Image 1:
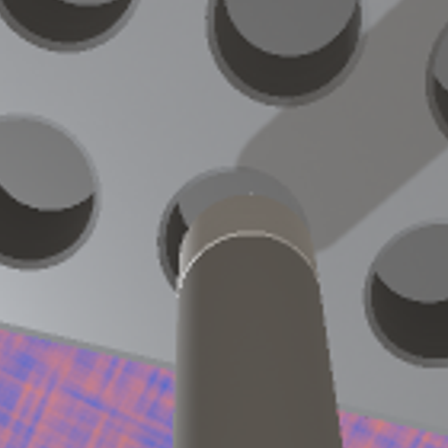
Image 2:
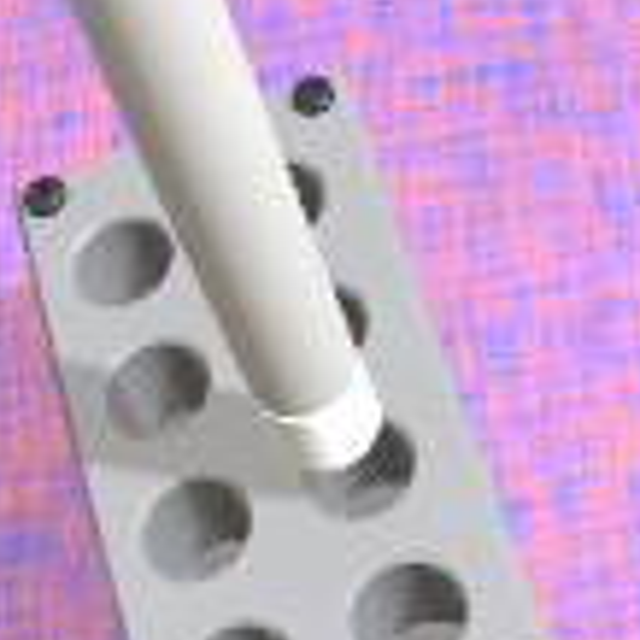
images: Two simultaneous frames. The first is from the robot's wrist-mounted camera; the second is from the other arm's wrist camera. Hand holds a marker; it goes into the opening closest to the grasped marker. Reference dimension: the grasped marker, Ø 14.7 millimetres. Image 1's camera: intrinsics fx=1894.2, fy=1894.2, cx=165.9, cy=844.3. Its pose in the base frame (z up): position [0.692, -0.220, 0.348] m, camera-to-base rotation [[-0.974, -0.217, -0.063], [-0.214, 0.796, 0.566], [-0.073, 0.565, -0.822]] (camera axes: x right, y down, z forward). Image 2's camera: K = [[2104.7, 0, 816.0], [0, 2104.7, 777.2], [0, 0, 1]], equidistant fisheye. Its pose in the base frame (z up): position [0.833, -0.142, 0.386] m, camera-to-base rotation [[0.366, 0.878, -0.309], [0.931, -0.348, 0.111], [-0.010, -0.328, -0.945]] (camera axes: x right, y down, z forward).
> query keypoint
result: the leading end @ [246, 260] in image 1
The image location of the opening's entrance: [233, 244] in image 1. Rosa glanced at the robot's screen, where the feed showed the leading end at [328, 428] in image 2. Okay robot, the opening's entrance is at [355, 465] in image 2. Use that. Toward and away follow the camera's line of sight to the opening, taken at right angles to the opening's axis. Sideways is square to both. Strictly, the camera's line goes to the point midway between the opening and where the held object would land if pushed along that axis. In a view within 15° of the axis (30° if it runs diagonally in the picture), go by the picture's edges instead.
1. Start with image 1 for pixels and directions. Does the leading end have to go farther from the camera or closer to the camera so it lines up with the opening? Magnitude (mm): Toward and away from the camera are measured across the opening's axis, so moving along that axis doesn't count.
Farther, 1.3 mm
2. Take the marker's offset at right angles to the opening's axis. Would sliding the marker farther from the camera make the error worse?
No
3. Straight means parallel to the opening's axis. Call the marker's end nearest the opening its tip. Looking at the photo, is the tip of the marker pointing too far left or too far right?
It's pointing too far left.
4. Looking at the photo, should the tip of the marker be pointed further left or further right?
It should be pointed further right.
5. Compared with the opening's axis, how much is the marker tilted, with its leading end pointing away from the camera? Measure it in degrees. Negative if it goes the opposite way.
0
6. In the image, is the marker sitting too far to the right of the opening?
Yes
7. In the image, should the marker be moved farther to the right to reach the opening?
No
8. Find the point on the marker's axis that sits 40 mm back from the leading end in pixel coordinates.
[254, 404]
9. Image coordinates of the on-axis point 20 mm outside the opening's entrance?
[225, 303]
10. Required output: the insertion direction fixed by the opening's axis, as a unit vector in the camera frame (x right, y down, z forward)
[0.07, -0.56, 0.82]
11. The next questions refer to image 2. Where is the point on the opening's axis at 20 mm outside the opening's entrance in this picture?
[323, 393]
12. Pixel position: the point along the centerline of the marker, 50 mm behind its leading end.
[230, 200]
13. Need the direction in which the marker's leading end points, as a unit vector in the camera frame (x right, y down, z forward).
[0.03, 0.38, 0.93]
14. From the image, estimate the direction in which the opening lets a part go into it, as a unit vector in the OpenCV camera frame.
[0.01, 0.33, 0.94]
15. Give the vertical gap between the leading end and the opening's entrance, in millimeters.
9.1 mm
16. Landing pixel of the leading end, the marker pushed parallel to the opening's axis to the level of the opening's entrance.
[342, 459]
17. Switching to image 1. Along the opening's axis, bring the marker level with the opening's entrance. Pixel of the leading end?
[249, 235]
